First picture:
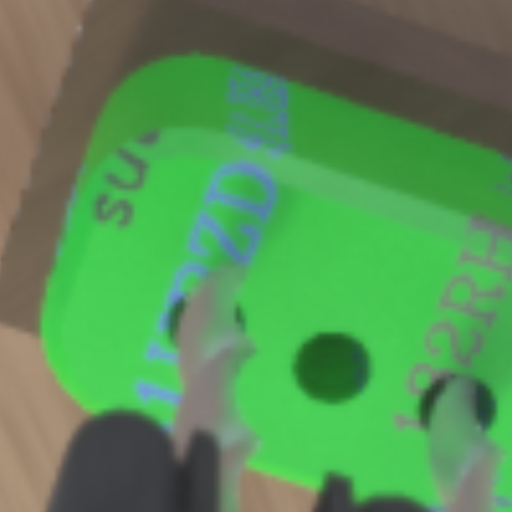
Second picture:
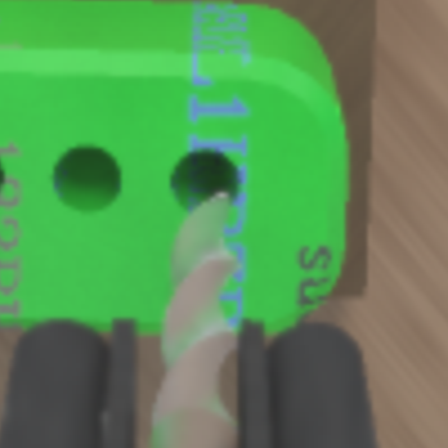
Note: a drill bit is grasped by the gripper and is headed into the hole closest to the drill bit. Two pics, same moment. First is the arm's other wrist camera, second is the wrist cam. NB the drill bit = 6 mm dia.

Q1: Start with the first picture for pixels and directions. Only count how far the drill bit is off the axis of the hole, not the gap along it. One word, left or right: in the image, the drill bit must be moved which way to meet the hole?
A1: left
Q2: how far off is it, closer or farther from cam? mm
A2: closer, 4 mm
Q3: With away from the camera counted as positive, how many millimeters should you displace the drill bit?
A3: 4 mm
